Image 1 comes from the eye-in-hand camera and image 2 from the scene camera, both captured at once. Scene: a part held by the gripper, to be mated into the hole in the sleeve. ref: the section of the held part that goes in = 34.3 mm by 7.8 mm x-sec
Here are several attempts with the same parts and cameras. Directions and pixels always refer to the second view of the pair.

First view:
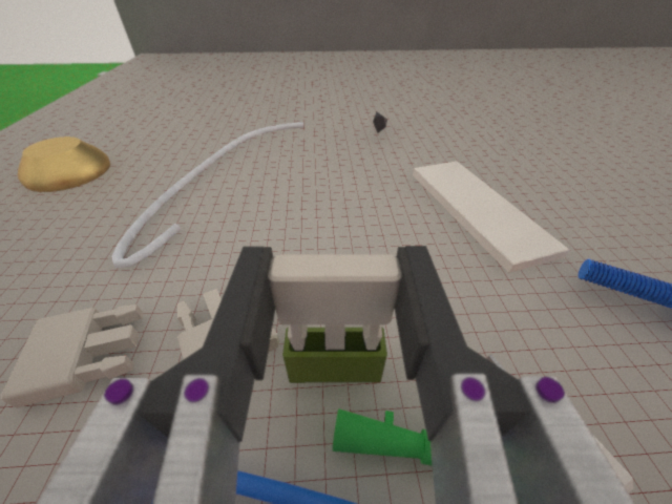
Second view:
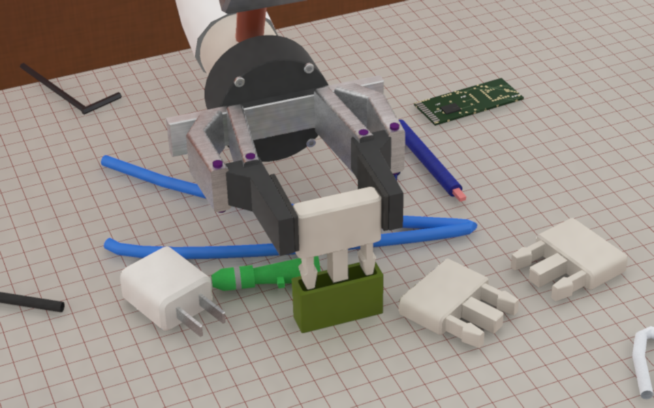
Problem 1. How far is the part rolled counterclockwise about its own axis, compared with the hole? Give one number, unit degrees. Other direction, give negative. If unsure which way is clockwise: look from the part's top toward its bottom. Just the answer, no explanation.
0
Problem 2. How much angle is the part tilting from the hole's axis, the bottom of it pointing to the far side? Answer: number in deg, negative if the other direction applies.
0
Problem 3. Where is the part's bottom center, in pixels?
[337, 276]

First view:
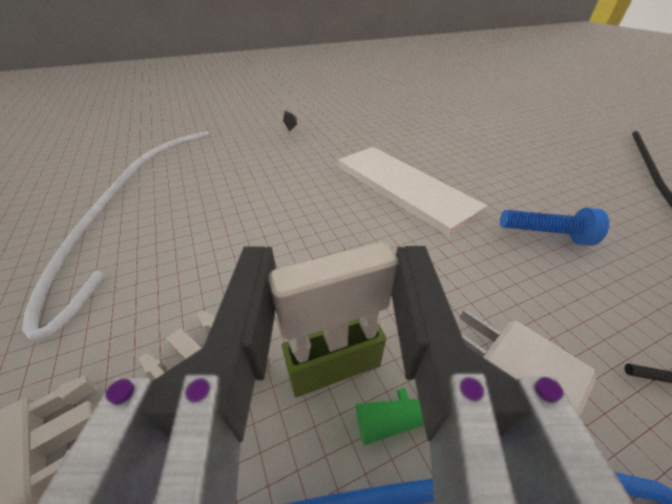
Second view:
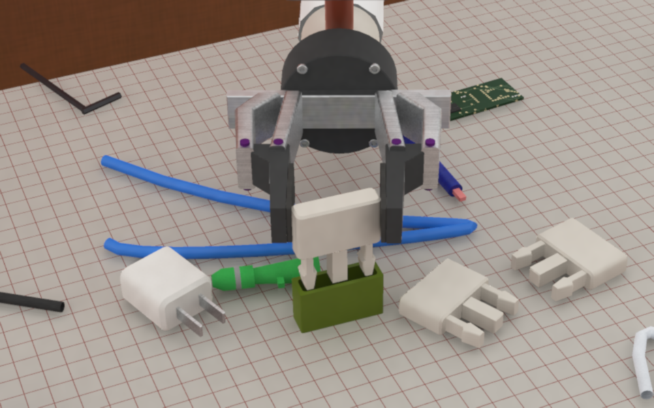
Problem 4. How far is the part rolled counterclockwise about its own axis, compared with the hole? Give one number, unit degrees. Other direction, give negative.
0
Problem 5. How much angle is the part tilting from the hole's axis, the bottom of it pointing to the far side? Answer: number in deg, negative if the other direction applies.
0
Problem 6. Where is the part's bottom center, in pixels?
[337, 276]

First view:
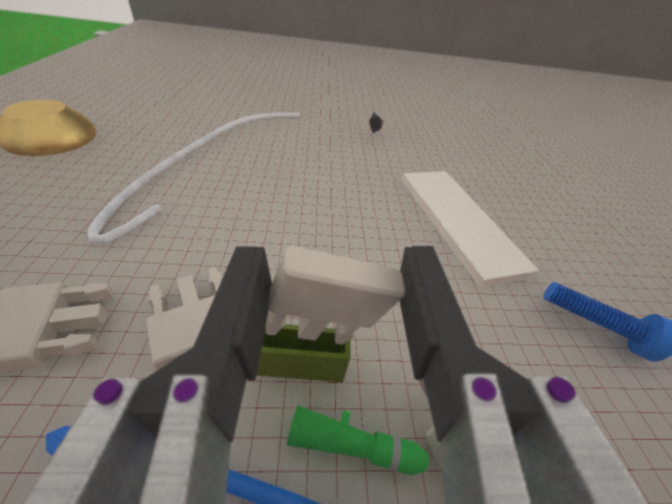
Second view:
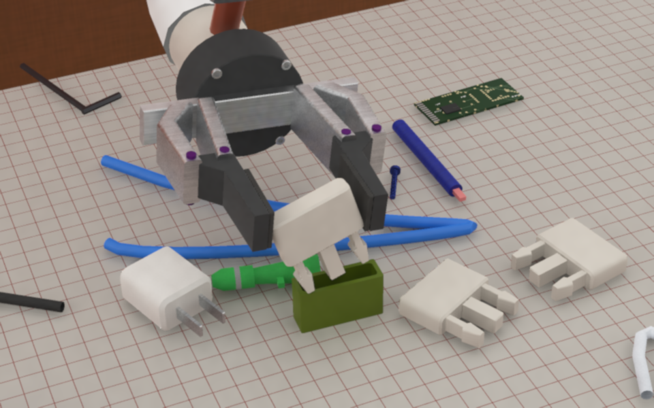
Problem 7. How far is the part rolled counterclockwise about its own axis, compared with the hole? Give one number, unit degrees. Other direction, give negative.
5
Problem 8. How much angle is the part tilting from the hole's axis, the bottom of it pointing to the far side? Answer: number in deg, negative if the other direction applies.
2
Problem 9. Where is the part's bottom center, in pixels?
[335, 272]

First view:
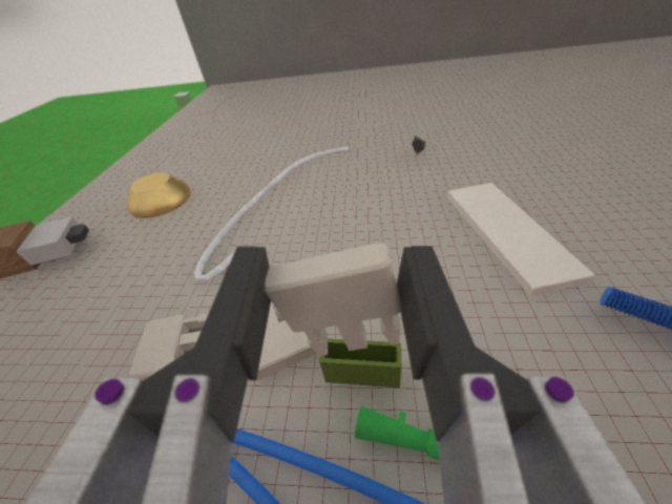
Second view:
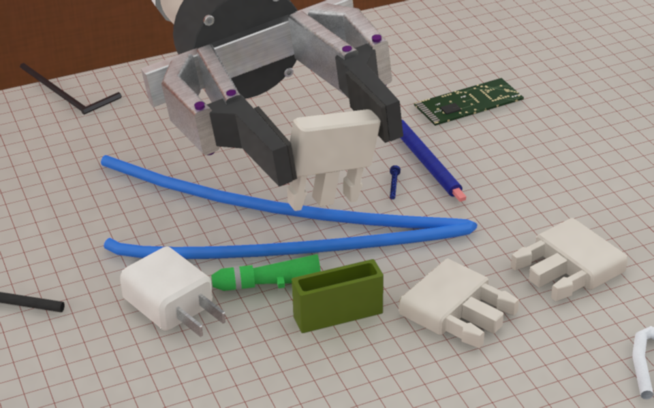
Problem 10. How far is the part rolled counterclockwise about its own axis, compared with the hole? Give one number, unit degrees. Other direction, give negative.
7
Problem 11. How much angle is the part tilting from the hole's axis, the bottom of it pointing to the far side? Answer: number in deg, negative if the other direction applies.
-4
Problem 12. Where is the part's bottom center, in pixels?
[322, 201]
